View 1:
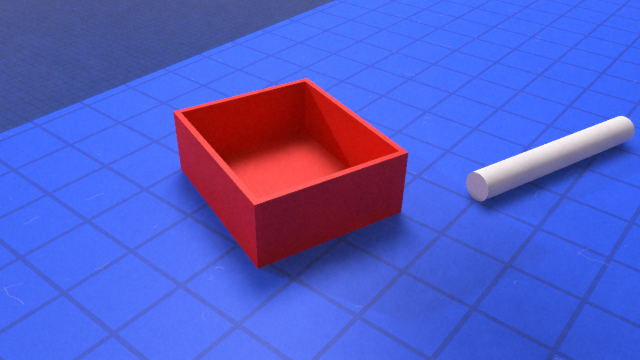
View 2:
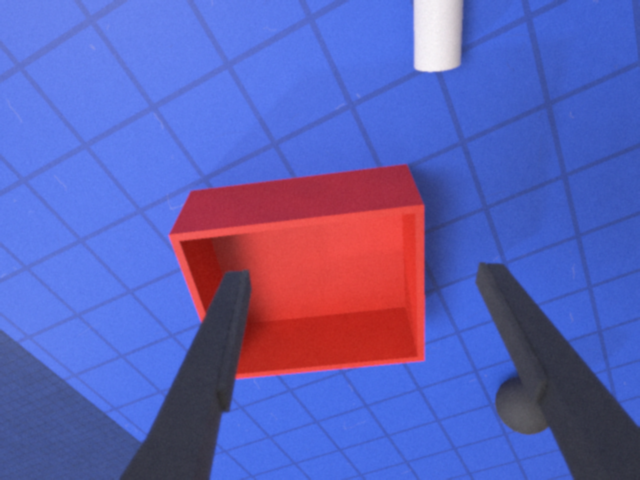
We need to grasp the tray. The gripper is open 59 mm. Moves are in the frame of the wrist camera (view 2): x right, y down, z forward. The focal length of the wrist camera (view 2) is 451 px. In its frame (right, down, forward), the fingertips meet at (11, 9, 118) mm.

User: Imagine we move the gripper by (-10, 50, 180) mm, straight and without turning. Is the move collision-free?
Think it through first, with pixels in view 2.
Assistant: Path of the gripper's tip: (363, 275) to (322, 330)
Height above the table: 139 mm to 16 mm
After 177 mm, a finger hits the tray at (387, 360).
Answer: No
